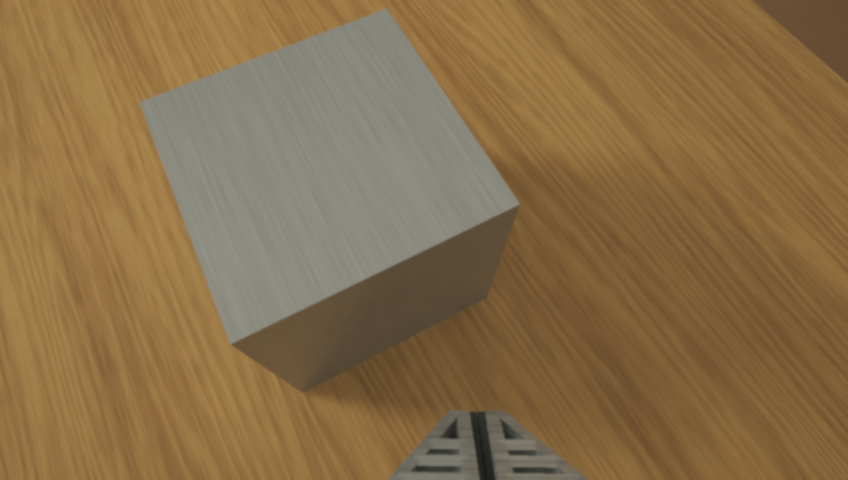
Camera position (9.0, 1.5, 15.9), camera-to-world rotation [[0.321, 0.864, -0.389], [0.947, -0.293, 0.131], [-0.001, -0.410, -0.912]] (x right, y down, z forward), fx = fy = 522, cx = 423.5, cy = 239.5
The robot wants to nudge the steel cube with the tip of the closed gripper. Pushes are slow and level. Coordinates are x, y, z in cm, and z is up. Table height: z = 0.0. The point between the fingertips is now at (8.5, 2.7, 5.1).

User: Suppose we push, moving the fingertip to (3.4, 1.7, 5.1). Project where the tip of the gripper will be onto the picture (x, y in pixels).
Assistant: (354, 222)

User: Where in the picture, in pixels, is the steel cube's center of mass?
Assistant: (341, 215)

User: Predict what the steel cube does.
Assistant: It slides along with almost no turn.

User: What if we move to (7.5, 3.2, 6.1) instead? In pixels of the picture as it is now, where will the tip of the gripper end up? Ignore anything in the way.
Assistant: (485, 361)

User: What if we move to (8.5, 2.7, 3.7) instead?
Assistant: (470, 434)
